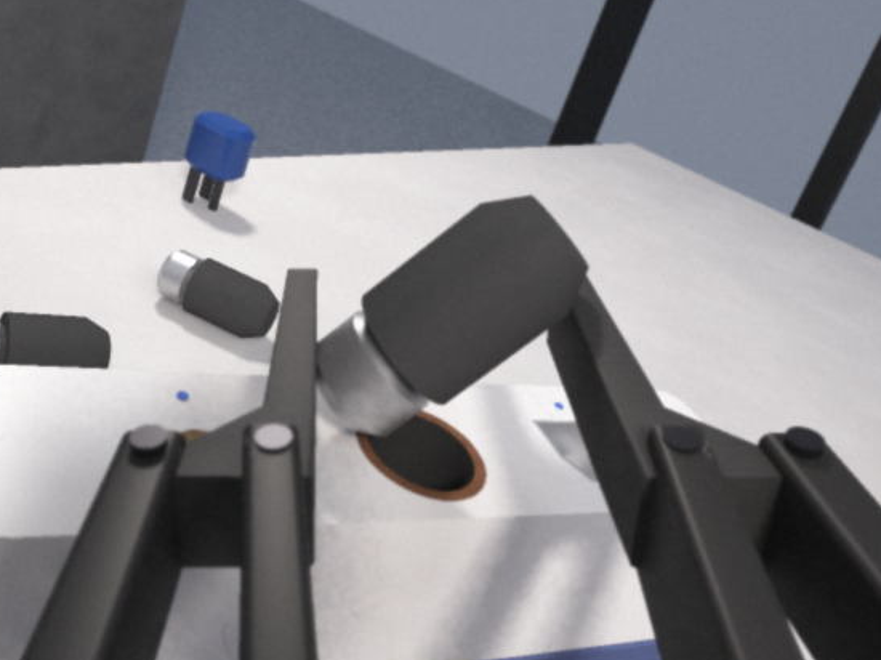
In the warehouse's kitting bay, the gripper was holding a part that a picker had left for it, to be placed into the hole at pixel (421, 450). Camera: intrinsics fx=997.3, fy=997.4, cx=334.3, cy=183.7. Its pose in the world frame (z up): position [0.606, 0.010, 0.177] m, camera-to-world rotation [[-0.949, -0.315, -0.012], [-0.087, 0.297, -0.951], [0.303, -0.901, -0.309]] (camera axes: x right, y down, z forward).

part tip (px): [340, 397]
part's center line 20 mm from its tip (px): [433, 326]
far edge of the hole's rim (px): [431, 421]
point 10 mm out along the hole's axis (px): [442, 404]
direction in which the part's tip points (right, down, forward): [-0.75, 0.62, 0.23]
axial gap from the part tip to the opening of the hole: 6.2 mm
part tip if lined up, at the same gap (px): [434, 422]
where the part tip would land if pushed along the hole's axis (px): [328, 426]
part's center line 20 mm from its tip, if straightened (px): [382, 297]
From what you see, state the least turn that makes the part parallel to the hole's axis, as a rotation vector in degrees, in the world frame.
[-5, 29, -2]
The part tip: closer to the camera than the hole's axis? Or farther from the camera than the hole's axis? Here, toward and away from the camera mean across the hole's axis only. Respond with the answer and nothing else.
closer
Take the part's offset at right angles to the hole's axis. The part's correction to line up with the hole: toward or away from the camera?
Away
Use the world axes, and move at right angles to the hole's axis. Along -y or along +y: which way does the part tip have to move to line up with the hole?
-y
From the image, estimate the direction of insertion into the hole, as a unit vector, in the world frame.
[0.04, -0.06, -1.00]
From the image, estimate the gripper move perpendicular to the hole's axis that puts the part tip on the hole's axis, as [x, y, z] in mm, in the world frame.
[-16.6, -2.7, -0.4]
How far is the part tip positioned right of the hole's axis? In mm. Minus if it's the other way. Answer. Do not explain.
-15.9
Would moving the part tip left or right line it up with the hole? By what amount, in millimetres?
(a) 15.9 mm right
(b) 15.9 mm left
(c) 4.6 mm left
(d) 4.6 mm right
a
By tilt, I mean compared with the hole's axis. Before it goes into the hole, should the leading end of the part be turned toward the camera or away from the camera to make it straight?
away
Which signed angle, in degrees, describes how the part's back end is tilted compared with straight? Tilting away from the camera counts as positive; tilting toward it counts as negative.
+11°
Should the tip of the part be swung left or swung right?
It should be swung right.
